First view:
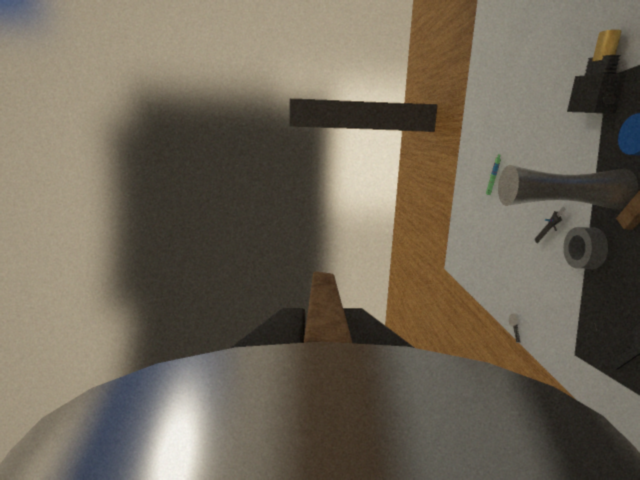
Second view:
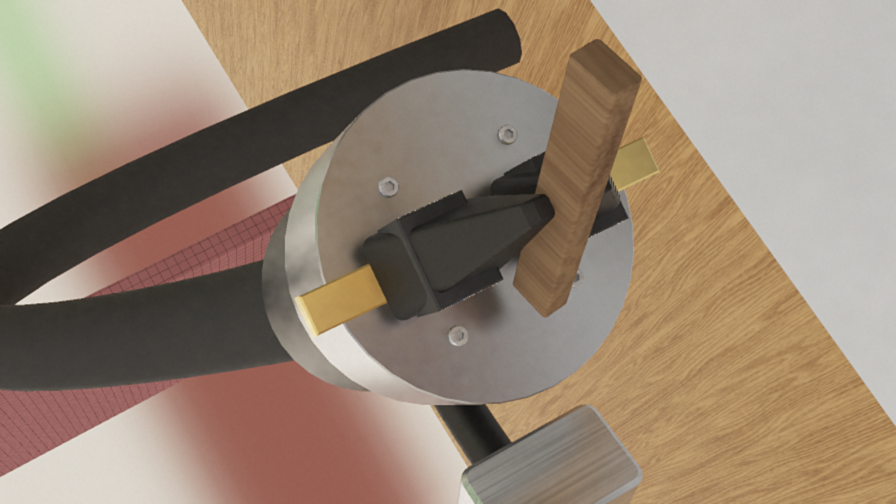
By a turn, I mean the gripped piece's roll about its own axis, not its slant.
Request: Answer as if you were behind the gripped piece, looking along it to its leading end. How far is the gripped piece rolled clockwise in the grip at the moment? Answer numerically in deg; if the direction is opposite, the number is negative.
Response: 8

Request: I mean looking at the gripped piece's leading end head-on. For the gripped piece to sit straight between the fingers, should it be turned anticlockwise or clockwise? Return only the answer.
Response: clockwise
